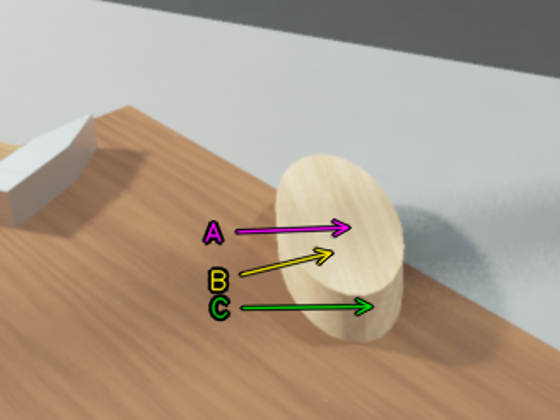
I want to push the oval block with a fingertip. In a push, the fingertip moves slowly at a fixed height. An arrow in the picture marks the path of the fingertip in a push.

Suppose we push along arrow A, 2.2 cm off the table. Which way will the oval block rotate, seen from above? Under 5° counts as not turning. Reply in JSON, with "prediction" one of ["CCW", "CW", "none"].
{"prediction": "none"}
